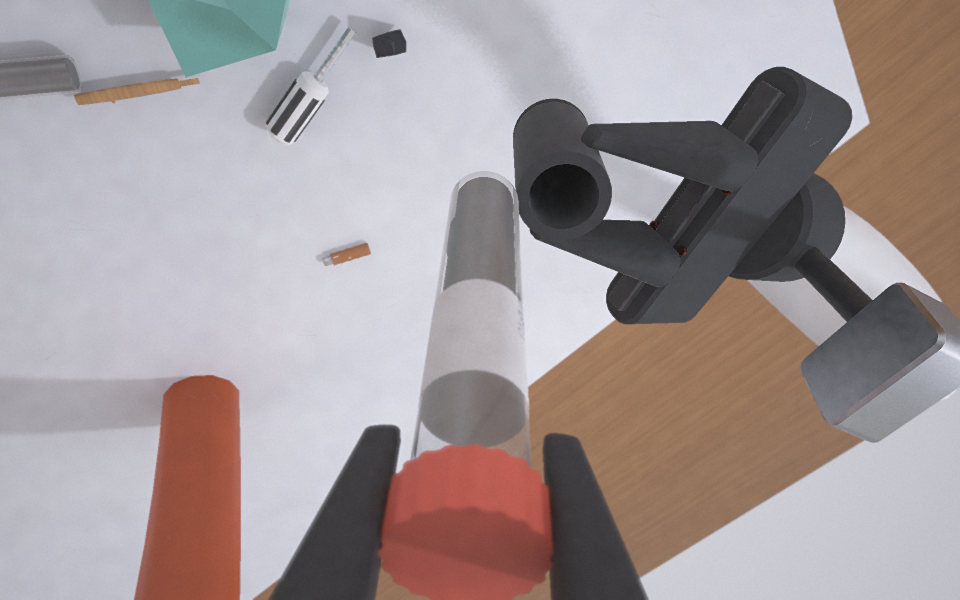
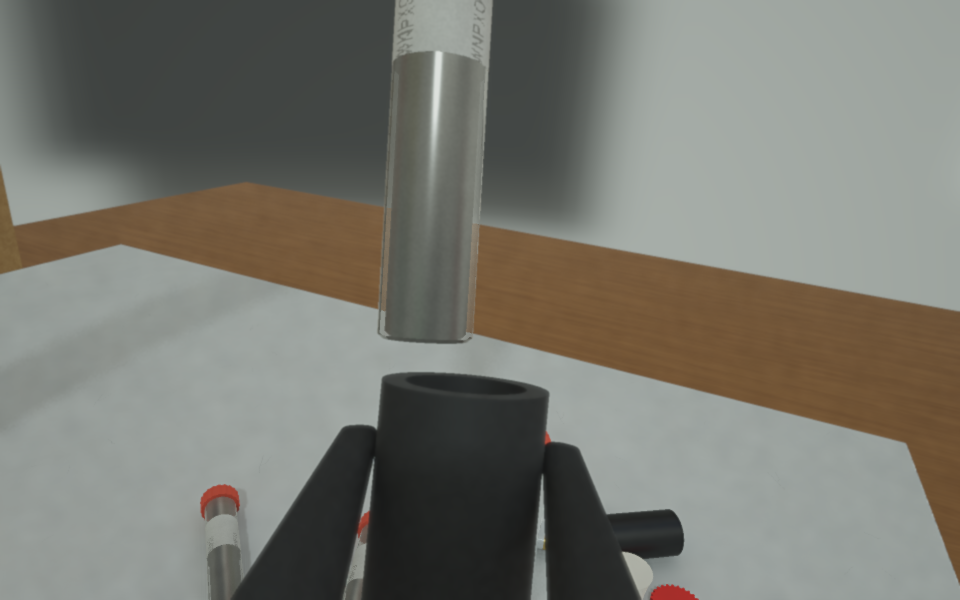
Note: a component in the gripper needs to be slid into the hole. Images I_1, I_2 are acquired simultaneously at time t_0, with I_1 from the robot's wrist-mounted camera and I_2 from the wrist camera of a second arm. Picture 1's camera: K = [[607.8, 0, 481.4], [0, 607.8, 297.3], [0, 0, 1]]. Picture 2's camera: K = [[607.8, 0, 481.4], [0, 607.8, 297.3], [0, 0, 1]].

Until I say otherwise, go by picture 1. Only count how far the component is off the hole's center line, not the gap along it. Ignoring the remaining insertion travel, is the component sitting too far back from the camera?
No.
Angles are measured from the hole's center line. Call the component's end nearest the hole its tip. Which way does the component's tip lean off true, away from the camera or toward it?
Toward
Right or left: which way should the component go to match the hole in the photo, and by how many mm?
Right, 27 mm
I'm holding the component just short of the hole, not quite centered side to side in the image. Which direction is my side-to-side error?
Leftward.
